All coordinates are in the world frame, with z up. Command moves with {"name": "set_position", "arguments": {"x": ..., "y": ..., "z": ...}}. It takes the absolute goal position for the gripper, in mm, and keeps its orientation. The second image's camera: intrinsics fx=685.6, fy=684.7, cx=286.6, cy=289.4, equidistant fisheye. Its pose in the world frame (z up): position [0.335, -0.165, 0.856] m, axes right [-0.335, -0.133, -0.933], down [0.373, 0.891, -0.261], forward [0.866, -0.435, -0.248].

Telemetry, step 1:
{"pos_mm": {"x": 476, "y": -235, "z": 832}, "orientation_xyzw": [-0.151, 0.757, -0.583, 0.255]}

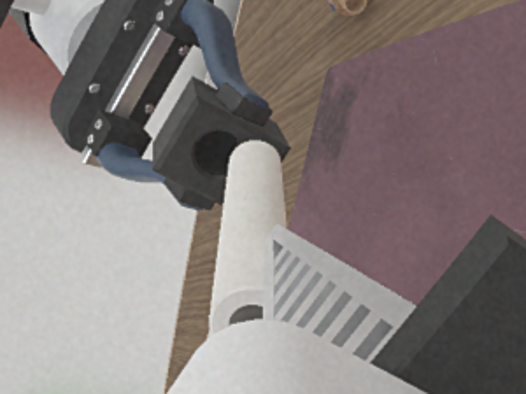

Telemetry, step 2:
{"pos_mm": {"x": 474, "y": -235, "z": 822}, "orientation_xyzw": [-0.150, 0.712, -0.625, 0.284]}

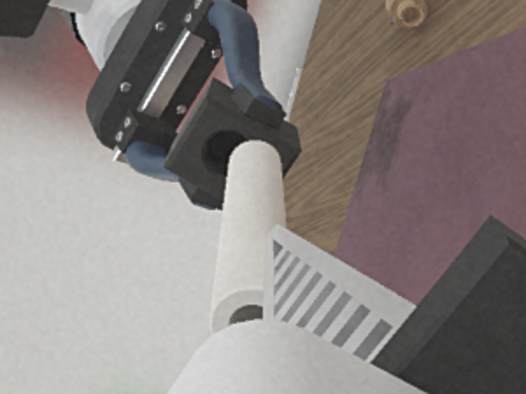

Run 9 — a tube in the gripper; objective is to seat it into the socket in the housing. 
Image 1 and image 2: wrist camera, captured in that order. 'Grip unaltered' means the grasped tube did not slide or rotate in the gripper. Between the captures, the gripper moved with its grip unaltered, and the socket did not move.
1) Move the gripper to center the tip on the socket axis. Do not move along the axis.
{"name": "set_position", "arguments": {"x": 480, "y": -231, "z": 830}}
